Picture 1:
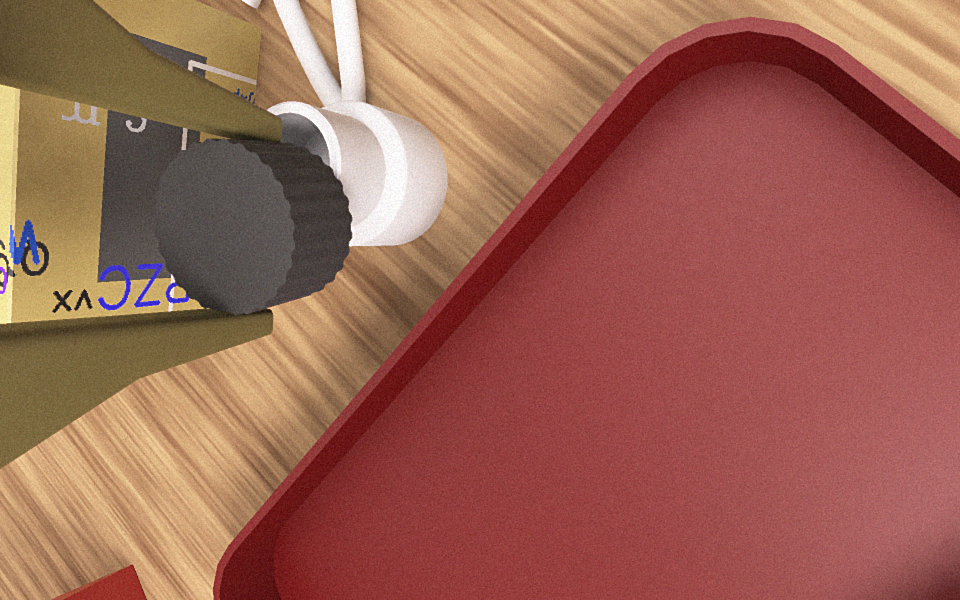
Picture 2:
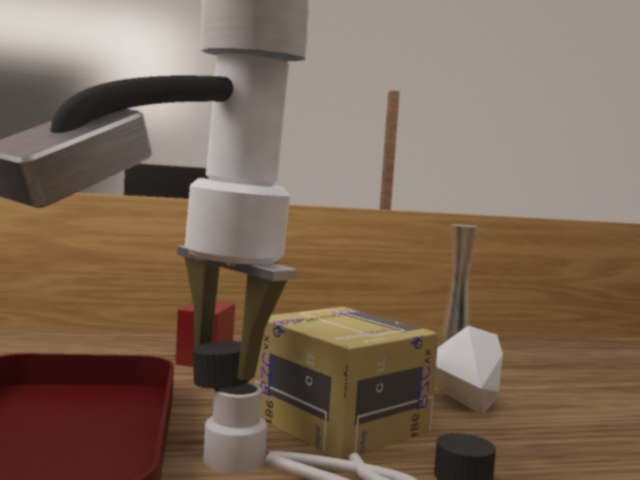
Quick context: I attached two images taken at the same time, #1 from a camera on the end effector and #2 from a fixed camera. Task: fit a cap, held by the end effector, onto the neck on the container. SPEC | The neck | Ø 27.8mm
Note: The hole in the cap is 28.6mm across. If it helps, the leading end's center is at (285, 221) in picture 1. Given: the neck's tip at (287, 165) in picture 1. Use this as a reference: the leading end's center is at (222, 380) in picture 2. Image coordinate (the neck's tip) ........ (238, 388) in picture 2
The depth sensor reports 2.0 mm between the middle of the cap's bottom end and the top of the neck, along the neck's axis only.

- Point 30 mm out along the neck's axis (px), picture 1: (176, 148)

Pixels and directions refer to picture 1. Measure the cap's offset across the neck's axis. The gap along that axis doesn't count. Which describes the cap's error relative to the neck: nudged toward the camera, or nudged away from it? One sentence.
It's nudged toward the camera.

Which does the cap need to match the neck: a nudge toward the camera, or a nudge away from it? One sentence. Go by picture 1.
It needs a nudge away from the camera.
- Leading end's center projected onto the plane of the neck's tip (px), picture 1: (291, 222)

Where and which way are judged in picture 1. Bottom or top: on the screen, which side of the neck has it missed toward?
bottom

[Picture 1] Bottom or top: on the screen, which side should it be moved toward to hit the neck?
top
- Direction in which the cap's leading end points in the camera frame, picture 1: [0.36, -0.19, 0.91]
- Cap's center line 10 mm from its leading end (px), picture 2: (221, 363)
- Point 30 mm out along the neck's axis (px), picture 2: (241, 338)
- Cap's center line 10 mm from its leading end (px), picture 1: (255, 225)
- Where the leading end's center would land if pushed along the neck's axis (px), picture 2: (222, 383)

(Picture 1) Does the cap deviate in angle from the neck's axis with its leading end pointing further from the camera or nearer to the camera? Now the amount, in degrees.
3.4° further

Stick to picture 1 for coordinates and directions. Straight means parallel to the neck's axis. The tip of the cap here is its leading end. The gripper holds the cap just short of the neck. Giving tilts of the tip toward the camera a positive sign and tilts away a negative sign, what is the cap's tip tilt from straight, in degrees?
-3.4°

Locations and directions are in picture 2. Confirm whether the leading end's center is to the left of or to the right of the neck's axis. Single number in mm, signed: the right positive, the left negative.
-9.4

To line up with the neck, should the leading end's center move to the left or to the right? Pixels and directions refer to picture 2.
Right
